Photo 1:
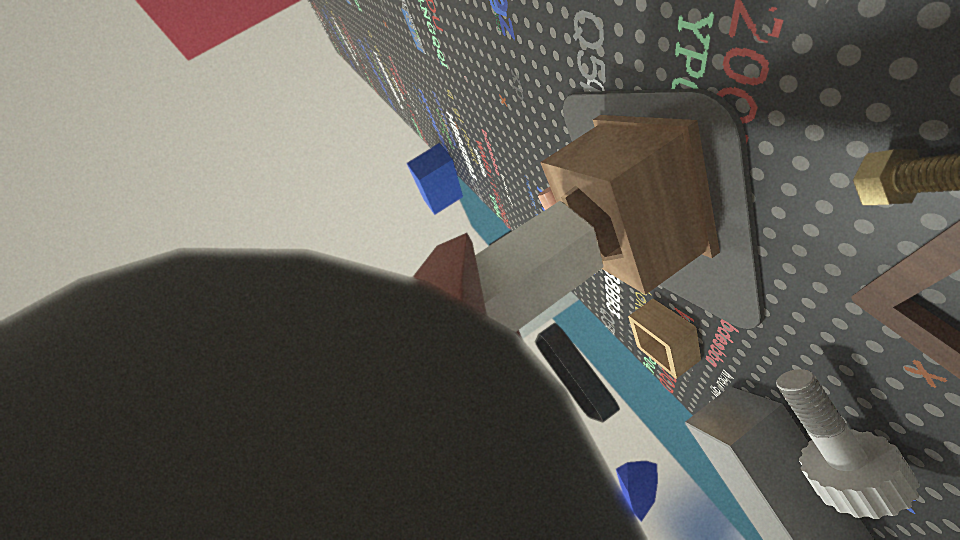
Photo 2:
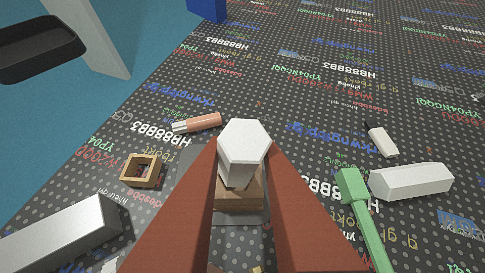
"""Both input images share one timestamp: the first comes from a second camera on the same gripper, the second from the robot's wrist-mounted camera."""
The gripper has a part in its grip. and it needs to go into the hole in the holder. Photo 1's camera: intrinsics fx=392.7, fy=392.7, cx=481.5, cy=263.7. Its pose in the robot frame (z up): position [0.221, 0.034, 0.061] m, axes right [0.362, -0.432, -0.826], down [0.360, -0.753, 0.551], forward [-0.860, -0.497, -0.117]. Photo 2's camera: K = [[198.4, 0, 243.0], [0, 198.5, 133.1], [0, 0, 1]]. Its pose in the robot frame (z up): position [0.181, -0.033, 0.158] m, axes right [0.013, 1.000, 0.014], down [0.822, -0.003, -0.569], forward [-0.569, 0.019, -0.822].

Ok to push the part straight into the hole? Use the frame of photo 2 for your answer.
Not yet. Tilt the part's tail end 5.1° left and 8.8° farther from the camera, pivoting on its tip. Then slide it straight in.

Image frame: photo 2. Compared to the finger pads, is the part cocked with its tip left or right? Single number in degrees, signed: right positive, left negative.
-5.5
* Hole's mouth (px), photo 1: (590, 225)
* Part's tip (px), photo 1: (573, 237)
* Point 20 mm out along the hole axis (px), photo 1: (541, 259)
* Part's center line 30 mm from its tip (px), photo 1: (501, 286)
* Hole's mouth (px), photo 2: (236, 174)
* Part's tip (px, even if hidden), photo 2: (236, 171)
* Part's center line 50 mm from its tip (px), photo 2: (243, 146)
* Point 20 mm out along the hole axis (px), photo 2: (235, 163)
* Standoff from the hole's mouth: 6.9 mm
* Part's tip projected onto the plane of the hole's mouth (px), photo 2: (236, 174)
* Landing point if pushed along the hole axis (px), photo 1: (590, 225)
